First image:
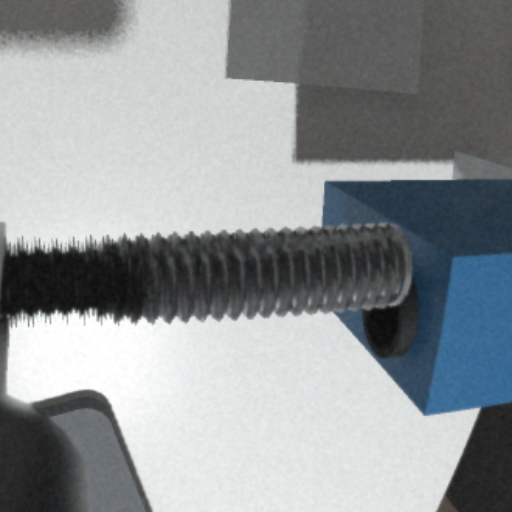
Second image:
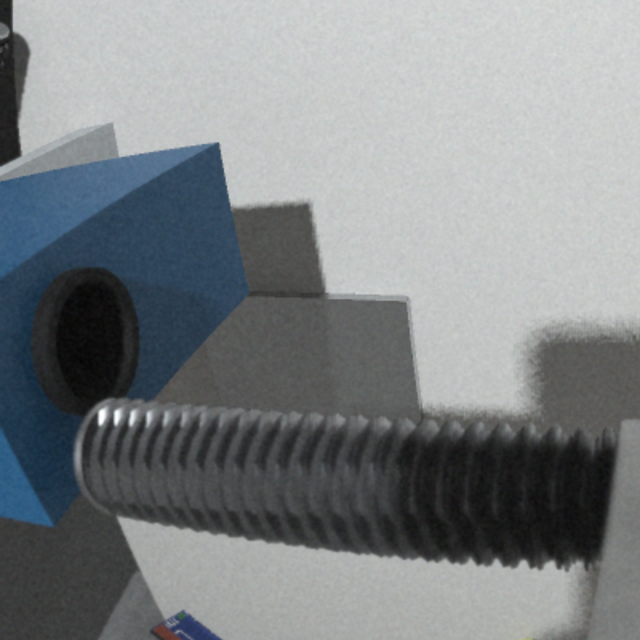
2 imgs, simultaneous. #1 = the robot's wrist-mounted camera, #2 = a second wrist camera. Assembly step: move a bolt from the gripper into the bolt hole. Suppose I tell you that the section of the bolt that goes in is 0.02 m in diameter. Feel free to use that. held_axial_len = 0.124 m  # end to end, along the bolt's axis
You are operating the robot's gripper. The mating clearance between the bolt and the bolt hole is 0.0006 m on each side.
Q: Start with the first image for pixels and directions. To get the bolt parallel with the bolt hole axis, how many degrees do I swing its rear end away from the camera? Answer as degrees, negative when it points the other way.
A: 3.0
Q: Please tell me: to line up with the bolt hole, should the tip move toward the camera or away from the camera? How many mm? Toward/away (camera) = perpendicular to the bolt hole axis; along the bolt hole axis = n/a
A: 15.8 mm away
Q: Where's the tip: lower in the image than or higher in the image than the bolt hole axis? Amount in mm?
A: 10.5 mm higher
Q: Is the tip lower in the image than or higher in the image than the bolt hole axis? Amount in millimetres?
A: 10.5 mm higher
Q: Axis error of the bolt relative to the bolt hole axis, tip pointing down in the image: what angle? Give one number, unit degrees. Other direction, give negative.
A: -1.4
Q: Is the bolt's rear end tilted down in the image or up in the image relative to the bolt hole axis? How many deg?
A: 1.4° down
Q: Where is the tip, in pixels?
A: (393, 264)
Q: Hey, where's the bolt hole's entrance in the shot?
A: (381, 308)
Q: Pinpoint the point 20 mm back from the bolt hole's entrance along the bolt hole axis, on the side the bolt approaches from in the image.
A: (308, 313)
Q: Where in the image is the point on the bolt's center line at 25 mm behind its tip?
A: (295, 271)
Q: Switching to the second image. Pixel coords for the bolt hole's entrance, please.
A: (96, 341)
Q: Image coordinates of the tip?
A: (110, 455)
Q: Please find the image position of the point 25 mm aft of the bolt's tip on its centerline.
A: (217, 470)
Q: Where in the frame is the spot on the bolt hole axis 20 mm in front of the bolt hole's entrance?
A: (179, 341)
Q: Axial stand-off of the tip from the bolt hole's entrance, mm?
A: 3.8 mm
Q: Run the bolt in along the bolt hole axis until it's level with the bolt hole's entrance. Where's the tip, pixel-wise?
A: (95, 454)
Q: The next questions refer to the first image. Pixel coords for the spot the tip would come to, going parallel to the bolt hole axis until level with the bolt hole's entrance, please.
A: (407, 263)
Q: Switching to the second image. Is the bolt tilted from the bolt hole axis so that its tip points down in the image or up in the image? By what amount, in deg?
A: 1.7° up
